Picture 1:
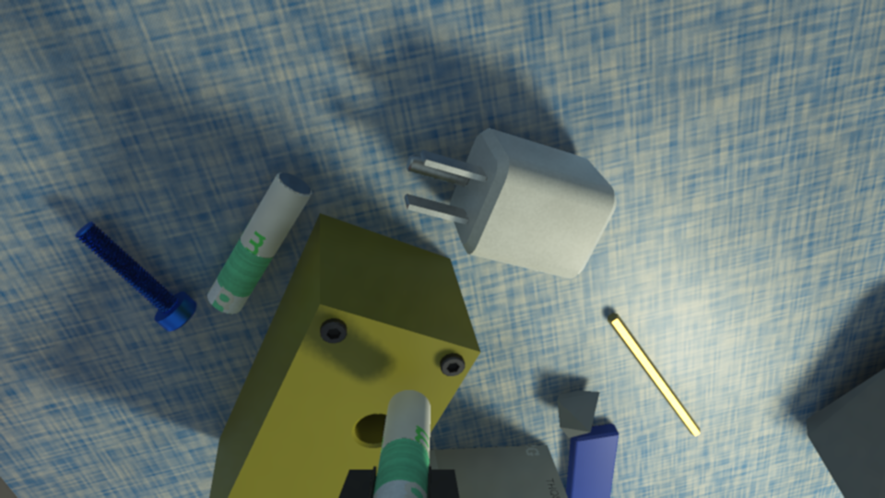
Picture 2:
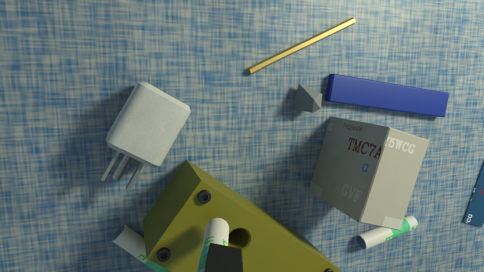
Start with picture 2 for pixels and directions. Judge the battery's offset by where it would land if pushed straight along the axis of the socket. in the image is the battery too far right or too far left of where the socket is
too far left

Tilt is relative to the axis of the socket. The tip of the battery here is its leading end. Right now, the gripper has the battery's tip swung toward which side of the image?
Right

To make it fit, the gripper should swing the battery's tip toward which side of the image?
Left

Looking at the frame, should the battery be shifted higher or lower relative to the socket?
Lower

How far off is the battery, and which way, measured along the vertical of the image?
11 mm toward the top

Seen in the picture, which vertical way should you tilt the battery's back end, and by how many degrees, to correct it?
Up, 6°

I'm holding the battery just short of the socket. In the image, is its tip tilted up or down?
Up

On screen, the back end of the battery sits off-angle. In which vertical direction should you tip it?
Up
